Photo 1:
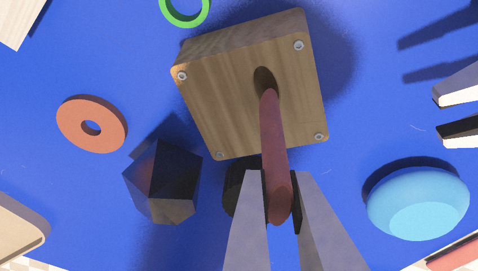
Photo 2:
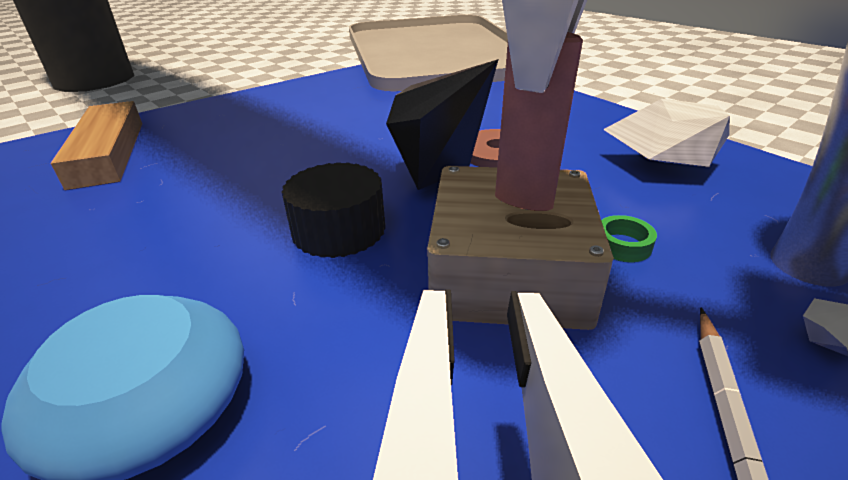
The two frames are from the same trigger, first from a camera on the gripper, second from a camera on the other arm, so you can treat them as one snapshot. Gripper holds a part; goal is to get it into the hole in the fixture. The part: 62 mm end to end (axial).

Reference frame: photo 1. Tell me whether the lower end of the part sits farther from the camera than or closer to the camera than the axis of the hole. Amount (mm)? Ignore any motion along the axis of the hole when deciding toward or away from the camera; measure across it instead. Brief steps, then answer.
Photo 1: tip at (268, 107), hole at (266, 88)
Photo 2: tip at (523, 202), hole at (539, 219)
Let g be the gap along the axis, d the offset away from photo 1's camera, and s the offset to the right in photo 1
s ≈ 1.3 mm
In photo 1 it looks 9.1 mm out along the axis: 0.52 g + 0.86 d - 0.01 s = 9.1
In photo 2 it looks 5.6 mm out along the axis: 0.84 g + 0.07 d - 0.53 s = 5.6
Solving: g = 7.0 mm, d = 6.4 mm
Answer: 6.4 mm farther
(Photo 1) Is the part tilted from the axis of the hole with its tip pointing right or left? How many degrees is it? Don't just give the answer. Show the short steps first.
Tip at (268, 107)
50 mm back along its center line: (276, 181)
If it were straight, that would be at (267, 184)
The difference has a component of 9.6 px right
At about 2.73 px/mm, that's 9.6 / 2.73 = 3.5 mm
Its rear end leans asin(3.5 / 50) = 4° that way, so its tip points left
Answer: 4° left
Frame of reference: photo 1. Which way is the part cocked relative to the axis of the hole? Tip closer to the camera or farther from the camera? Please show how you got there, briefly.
Tip at (268, 107)
50 mm back along its center line: (276, 181)
If it were straight, that would be at (267, 184)
The difference has a component of 2.7 px closer to the camera
At about 1.87 px/mm, that's 2.7 / 1.87 = 1.4 mm
Its rear end leans asin(1.4 / 50) = 2° that way, so its tip points farther from the camera
Answer: farther
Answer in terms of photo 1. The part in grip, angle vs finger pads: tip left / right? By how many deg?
0°
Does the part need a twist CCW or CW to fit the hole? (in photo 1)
It needs a 19° twist CCW.
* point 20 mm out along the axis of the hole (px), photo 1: (265, 112)
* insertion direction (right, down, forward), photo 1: [0.08, -0.63, 0.77]
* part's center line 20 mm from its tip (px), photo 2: (529, 156)
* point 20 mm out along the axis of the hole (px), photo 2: (545, 173)
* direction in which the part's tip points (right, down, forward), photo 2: [0.02, 0.77, 0.64]
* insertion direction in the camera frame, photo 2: [0.02, 0.81, 0.58]
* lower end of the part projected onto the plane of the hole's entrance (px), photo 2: (521, 218)
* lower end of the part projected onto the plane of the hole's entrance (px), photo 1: (268, 99)
